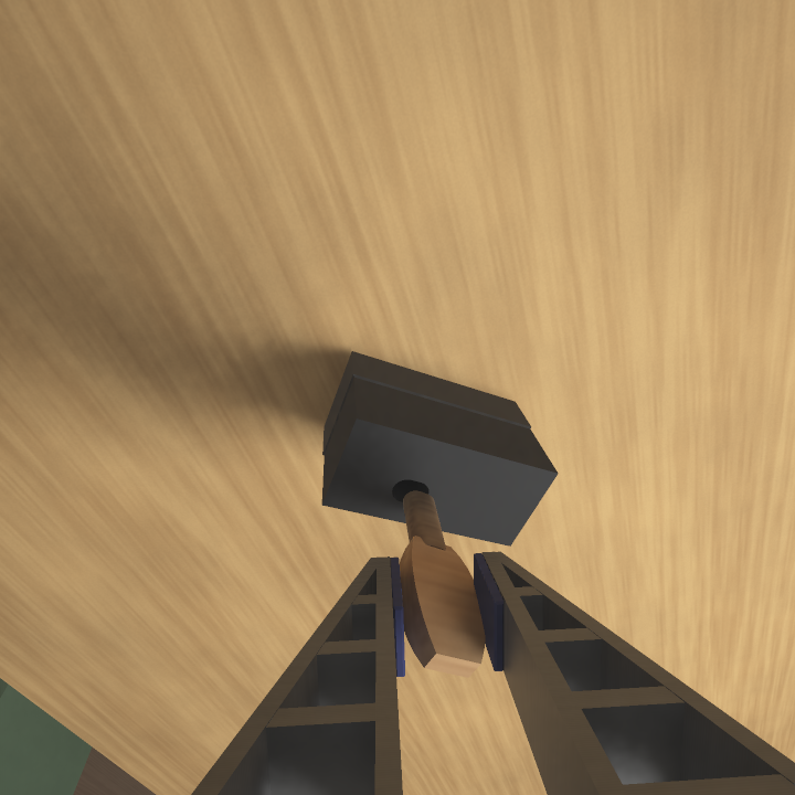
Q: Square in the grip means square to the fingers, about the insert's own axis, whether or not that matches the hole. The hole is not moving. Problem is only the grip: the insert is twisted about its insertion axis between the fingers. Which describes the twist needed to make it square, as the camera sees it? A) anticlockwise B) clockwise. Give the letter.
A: A
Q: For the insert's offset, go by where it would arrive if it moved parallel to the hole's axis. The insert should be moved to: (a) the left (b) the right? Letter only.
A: a
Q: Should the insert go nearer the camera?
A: Yes
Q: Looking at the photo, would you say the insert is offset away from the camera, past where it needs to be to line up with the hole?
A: Yes
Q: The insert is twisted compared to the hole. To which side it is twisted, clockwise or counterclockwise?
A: Clockwise
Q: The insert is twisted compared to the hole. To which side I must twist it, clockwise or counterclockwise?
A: Counterclockwise
